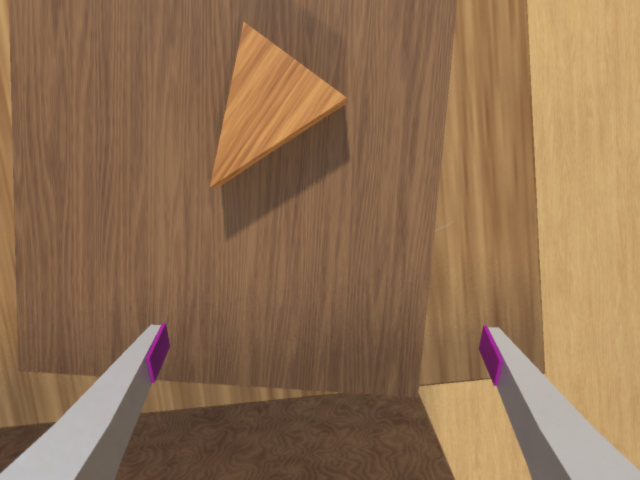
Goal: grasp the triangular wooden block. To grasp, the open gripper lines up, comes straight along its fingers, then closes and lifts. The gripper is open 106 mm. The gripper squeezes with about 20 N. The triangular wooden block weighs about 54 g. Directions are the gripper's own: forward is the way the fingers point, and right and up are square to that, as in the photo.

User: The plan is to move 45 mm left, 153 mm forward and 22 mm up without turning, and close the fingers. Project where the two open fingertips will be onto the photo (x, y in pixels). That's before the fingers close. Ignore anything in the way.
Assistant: (161, 140) and (338, 141)

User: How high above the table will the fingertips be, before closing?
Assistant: 18 mm

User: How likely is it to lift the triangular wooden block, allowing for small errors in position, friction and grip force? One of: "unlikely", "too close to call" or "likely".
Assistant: likely
